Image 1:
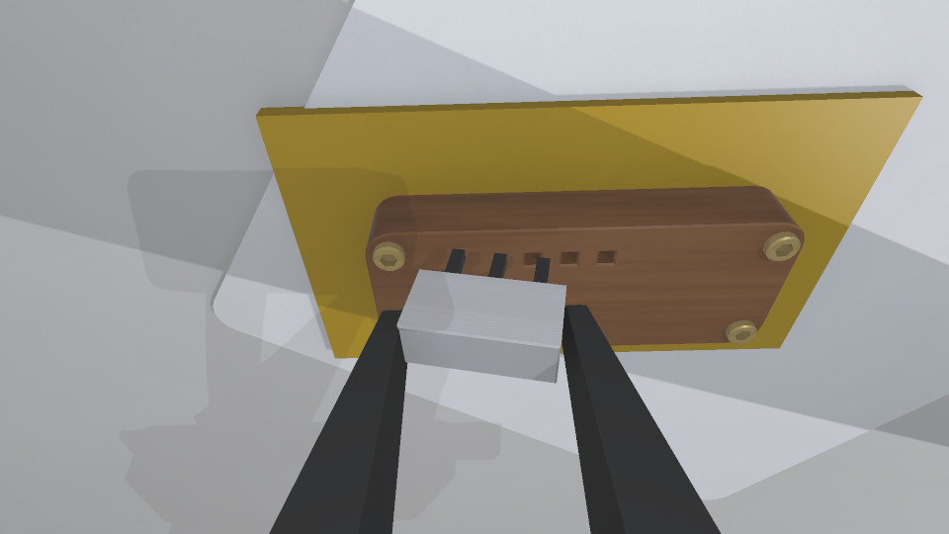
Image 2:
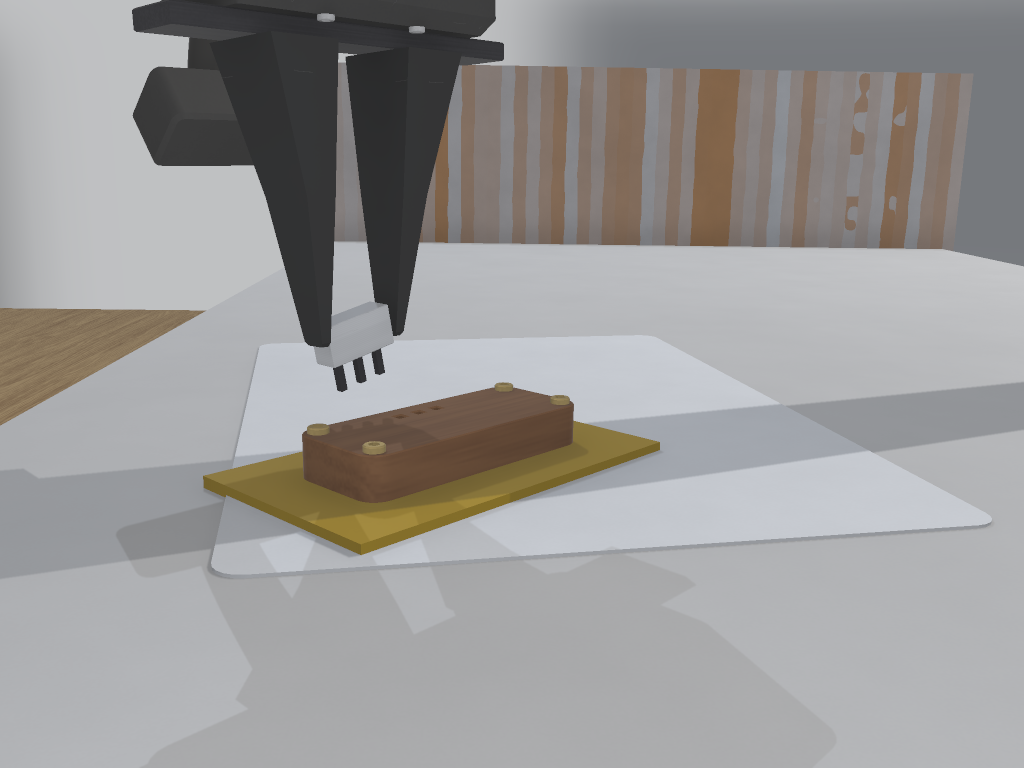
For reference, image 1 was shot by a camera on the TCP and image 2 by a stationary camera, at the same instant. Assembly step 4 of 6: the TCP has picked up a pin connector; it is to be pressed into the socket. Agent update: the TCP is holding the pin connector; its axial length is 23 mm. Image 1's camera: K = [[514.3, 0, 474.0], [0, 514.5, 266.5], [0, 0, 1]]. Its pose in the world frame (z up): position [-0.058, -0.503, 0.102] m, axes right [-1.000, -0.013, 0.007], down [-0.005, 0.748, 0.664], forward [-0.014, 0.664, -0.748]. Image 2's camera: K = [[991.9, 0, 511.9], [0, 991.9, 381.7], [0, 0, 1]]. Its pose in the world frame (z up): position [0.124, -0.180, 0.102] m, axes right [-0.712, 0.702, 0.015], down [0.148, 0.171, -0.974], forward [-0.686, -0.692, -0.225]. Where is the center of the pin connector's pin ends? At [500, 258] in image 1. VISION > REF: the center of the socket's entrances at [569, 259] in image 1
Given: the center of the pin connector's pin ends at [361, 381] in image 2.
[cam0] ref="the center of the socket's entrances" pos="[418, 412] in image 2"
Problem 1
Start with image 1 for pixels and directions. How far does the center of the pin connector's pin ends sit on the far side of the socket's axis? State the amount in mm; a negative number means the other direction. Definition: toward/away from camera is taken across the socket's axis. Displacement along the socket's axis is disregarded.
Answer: -12.9
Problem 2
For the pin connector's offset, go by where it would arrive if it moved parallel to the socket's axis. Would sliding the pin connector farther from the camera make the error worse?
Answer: No
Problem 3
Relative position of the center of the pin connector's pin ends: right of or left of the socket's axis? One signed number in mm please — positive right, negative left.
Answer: -13.5
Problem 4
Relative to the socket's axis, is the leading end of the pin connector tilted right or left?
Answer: right
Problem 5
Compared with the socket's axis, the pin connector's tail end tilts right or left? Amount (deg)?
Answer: left, 11°
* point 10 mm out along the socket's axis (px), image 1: [576, 291]
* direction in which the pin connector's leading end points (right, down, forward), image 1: [0.19, -0.66, 0.73]
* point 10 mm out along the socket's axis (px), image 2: [418, 382]
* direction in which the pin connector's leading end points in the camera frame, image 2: [0.12, 0.92, 0.37]
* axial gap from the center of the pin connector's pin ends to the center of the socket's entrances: 11.2 mm
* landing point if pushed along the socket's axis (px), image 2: [362, 414]
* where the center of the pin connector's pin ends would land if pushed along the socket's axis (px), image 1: [498, 222]
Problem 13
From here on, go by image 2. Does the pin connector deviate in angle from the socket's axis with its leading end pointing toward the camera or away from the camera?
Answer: away
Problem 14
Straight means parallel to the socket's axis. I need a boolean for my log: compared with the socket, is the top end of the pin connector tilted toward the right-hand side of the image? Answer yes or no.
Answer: no
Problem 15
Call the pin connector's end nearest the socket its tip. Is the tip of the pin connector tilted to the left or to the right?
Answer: The tip is tilted to the right.
